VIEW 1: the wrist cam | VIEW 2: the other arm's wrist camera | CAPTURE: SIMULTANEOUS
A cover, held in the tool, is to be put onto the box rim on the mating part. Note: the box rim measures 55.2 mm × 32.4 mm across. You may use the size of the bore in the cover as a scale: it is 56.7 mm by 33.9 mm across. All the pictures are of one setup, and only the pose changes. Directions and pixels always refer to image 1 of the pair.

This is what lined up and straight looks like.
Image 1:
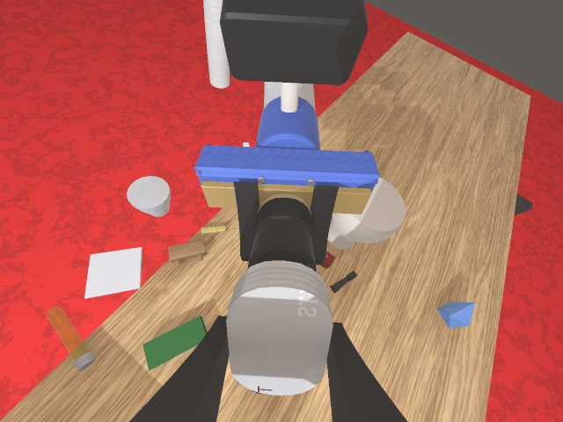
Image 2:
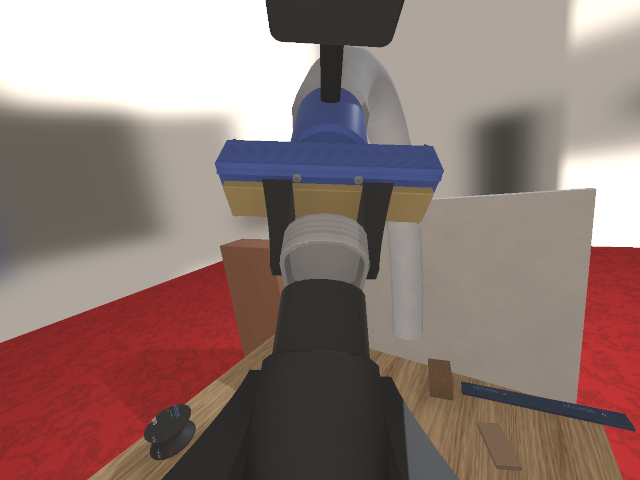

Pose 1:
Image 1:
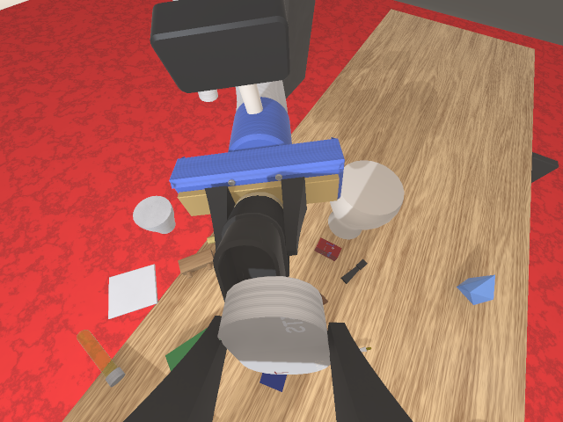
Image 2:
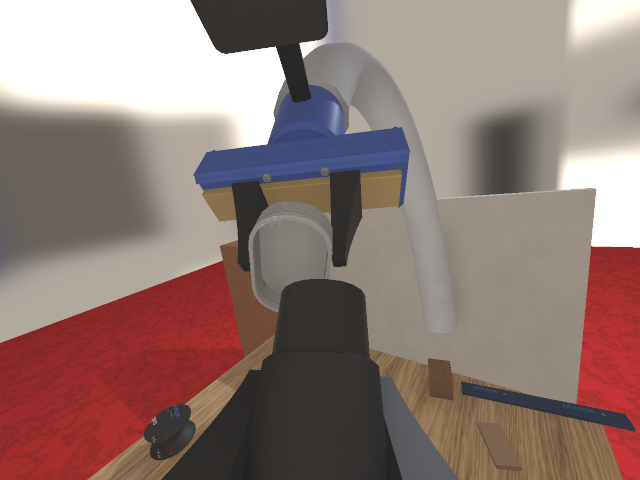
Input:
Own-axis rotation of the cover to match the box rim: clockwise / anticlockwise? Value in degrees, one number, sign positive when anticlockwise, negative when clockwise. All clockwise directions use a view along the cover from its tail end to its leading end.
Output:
-4

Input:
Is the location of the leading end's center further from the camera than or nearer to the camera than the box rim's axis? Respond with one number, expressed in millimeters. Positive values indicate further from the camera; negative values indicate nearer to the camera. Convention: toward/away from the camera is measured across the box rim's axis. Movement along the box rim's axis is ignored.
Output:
-4

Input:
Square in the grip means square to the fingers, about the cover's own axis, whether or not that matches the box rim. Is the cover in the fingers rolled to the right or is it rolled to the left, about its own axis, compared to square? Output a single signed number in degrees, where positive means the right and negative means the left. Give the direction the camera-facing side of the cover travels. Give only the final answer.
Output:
-13
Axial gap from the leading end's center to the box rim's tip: 20 mm

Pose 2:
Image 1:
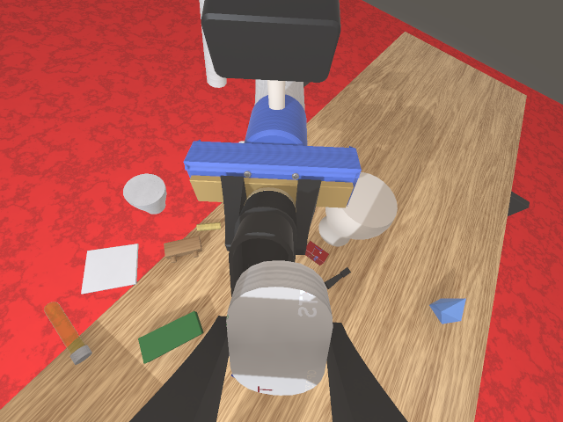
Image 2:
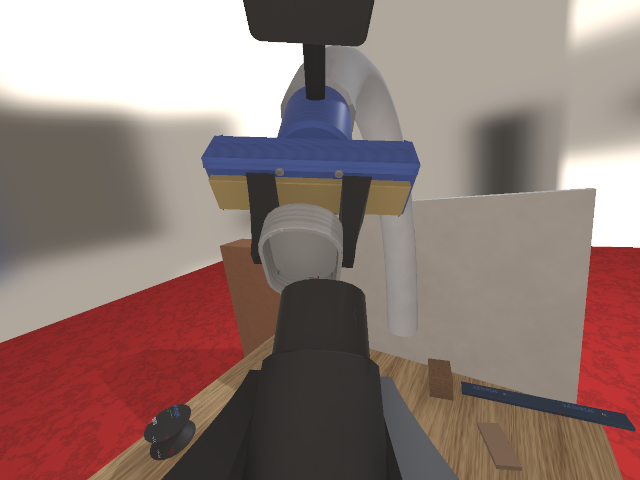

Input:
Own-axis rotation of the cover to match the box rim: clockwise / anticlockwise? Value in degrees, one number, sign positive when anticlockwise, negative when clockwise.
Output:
0

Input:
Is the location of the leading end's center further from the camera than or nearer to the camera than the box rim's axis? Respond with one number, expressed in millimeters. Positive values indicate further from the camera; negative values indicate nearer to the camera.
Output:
1

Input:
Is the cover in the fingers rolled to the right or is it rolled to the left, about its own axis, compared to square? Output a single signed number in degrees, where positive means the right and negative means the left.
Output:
0
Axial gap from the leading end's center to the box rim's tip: 22 mm

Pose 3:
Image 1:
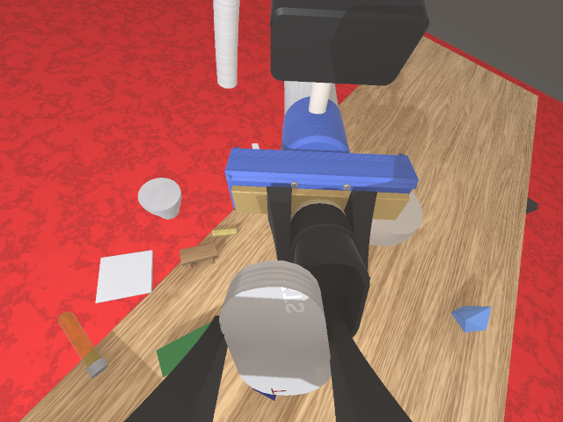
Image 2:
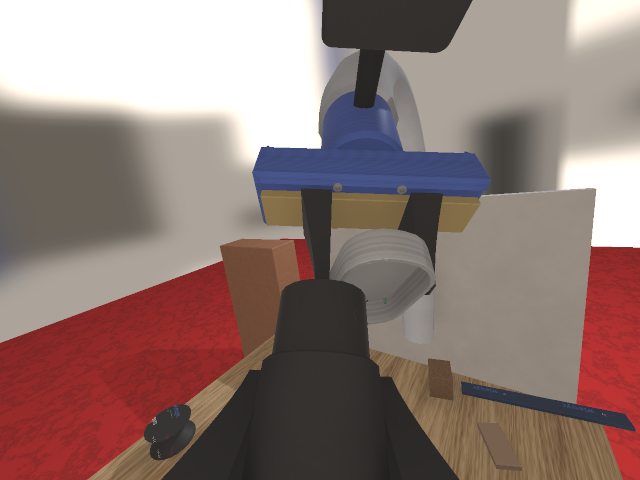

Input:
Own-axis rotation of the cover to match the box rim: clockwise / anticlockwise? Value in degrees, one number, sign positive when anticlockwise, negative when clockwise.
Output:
-12

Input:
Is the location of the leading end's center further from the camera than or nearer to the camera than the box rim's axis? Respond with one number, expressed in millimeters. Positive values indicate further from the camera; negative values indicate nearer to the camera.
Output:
-3

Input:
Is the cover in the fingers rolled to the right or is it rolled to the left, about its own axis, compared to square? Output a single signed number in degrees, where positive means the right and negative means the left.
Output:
-12
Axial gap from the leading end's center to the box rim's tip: 8 mm

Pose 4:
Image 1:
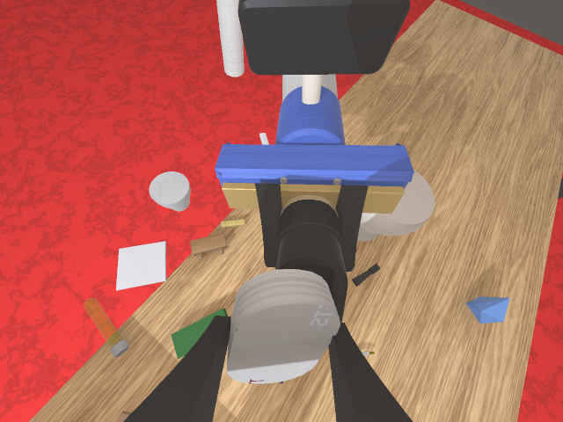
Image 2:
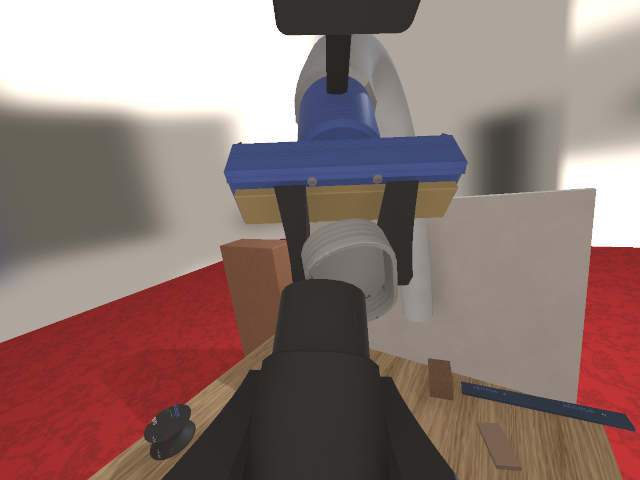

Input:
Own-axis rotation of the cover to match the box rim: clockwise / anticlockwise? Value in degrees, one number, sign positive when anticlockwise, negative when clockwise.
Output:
13

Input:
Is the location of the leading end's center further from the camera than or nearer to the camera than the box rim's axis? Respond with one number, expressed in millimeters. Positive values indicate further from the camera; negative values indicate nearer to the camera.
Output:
-2

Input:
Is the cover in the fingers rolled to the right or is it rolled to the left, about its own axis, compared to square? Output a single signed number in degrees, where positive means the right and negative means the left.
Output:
11
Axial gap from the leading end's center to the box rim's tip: 9 mm

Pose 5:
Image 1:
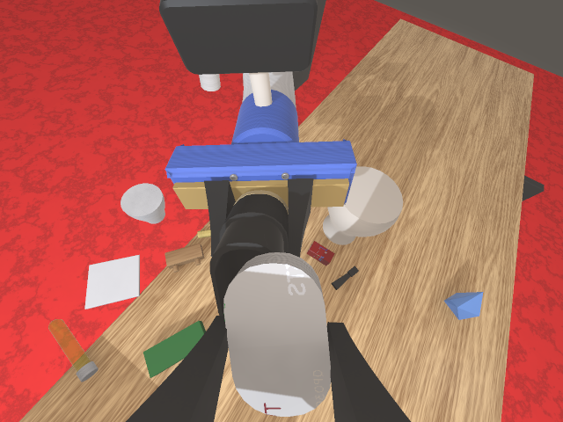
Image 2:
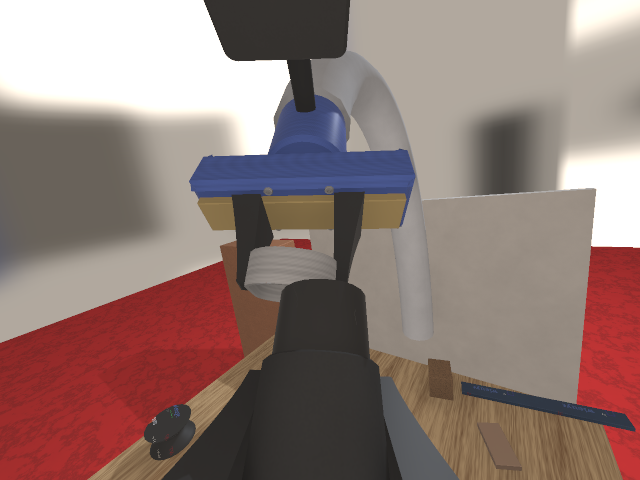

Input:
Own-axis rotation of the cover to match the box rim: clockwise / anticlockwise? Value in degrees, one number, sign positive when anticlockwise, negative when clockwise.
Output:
-5

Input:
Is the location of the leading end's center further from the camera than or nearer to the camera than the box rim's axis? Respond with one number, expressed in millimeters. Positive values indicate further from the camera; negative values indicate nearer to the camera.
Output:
3

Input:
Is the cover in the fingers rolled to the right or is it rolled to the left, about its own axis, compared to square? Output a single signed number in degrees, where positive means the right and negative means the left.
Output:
-9
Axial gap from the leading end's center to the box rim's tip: 10 mm
